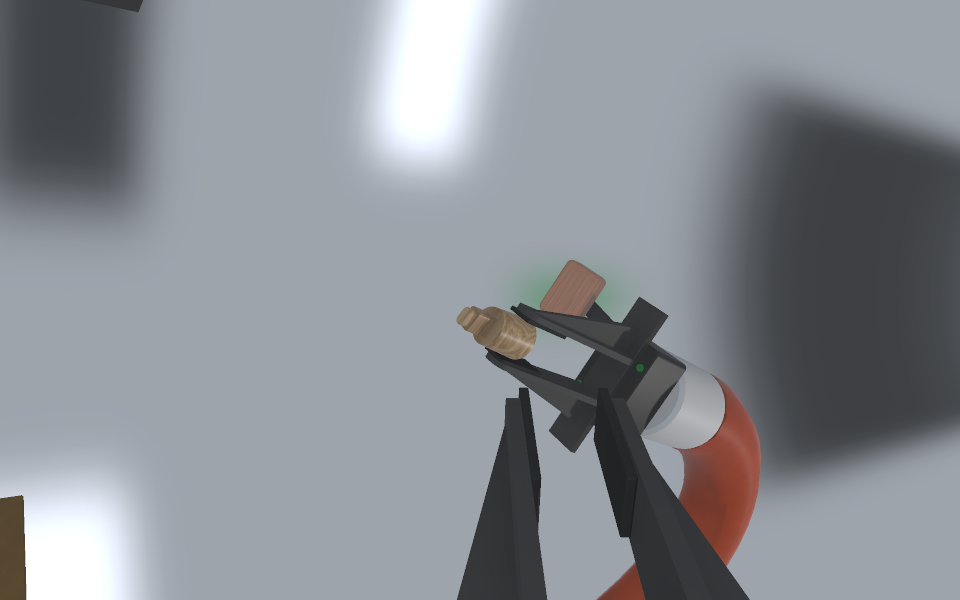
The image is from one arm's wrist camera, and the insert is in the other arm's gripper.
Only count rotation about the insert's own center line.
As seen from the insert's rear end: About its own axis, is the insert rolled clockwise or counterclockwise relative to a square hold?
Counterclockwise
